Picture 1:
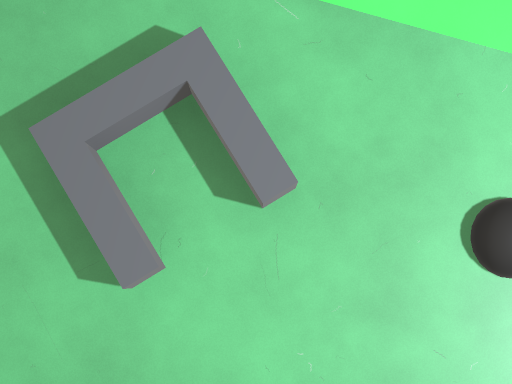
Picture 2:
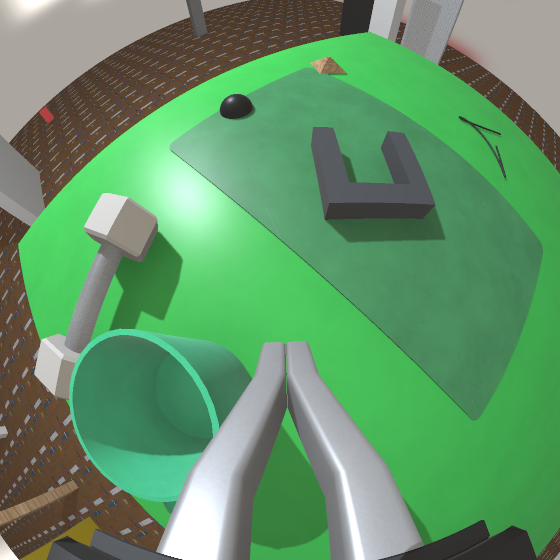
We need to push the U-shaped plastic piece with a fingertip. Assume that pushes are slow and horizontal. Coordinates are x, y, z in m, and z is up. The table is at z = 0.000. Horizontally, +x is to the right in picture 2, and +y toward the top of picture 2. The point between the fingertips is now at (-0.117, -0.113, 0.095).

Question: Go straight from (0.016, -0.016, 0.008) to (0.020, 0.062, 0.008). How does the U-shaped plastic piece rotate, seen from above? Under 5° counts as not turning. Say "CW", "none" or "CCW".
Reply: CCW
